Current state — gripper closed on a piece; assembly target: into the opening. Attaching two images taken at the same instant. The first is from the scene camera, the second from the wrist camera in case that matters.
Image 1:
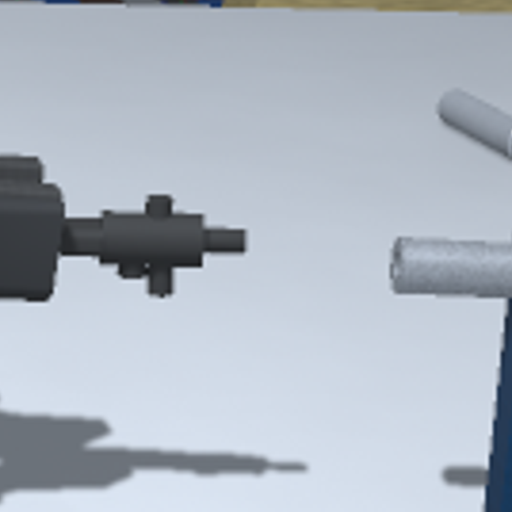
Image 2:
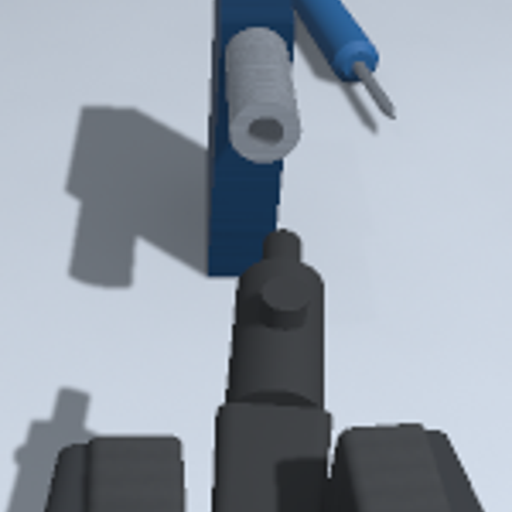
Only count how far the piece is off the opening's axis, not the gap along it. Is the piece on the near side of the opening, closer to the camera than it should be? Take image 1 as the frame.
Yes
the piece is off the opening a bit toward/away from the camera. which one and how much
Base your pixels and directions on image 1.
toward, 0.8 mm
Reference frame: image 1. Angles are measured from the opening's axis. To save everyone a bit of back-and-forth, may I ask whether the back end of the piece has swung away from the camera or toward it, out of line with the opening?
Away
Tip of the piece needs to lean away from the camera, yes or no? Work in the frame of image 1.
Yes
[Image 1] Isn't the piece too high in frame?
Yes
